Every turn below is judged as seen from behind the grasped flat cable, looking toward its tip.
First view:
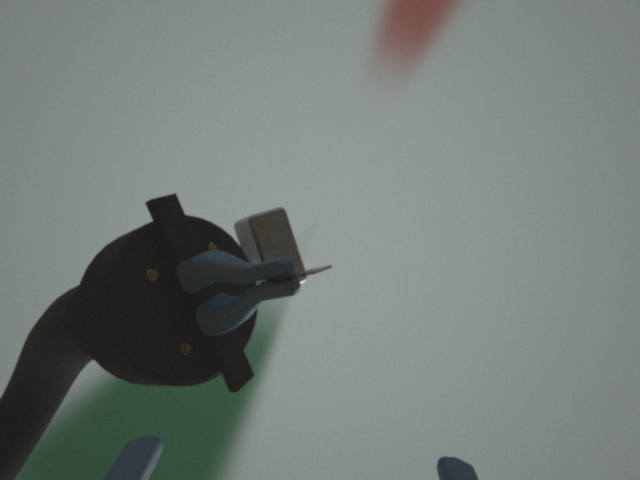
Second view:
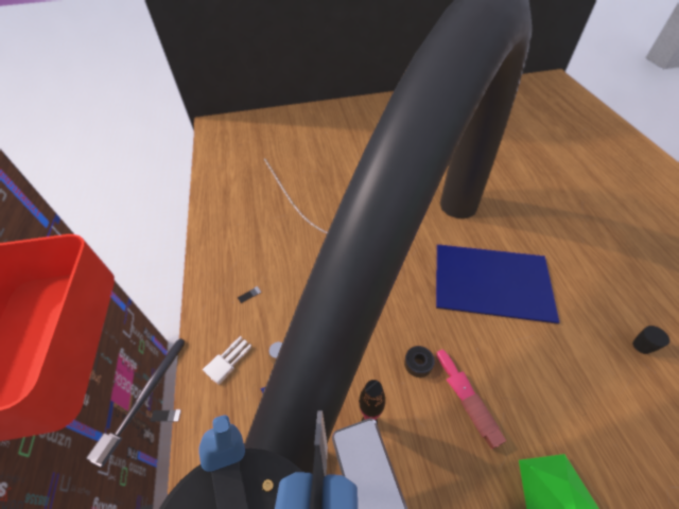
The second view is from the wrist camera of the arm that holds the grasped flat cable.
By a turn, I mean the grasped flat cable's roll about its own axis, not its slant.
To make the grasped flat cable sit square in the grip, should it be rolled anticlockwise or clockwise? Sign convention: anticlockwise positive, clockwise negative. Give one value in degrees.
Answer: -11
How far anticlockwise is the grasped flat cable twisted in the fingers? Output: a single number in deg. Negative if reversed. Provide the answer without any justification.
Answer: +11
